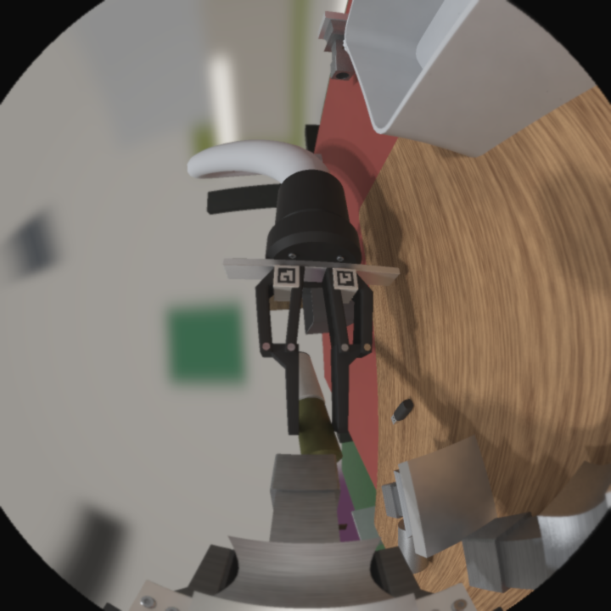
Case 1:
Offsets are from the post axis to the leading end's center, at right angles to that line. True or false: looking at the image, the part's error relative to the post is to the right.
False

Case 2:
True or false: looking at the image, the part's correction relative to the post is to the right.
True

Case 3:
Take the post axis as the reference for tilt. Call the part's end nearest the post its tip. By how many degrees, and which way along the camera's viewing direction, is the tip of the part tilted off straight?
2° away from the camera

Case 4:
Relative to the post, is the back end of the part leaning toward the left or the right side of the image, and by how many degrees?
Toward the left side, 7 degrees

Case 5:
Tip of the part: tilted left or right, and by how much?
Right by 7°

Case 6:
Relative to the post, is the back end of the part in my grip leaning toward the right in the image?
No
